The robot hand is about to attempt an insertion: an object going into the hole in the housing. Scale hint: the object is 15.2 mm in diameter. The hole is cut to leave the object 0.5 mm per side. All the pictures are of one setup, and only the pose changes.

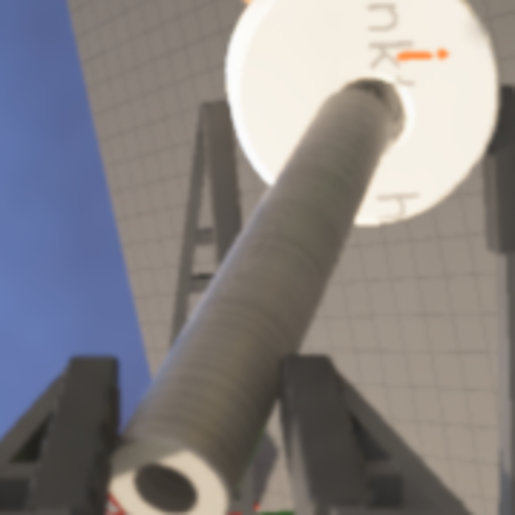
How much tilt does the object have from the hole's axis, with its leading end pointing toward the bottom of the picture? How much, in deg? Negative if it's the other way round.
-15

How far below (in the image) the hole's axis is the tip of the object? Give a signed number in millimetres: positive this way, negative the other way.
0.2
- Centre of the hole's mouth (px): (371, 115)
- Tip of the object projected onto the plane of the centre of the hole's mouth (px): (345, 116)

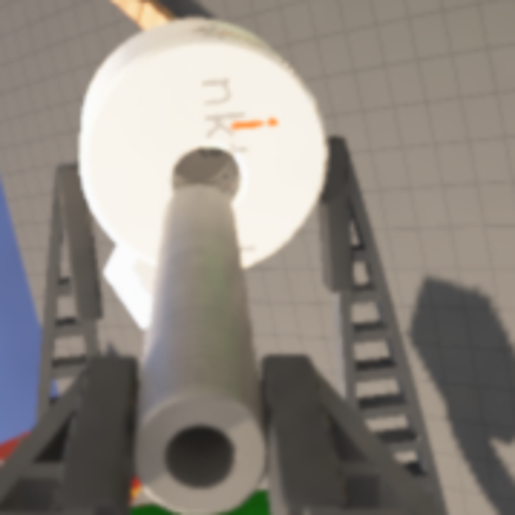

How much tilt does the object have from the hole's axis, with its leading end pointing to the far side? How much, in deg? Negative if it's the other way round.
6

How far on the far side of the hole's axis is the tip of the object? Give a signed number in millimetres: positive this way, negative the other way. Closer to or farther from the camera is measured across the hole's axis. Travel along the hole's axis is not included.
0.2
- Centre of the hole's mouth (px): (208, 180)
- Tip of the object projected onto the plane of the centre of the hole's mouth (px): (189, 187)

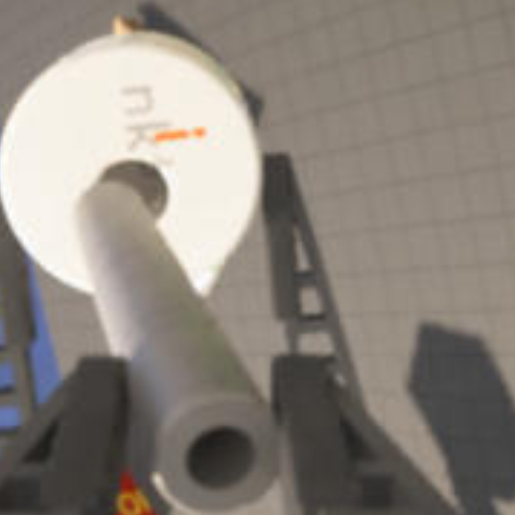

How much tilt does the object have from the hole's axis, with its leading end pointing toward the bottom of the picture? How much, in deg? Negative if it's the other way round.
-1

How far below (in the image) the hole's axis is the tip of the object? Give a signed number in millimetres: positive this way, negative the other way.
2.0
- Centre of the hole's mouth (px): (132, 195)
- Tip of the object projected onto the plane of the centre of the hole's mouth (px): (112, 205)
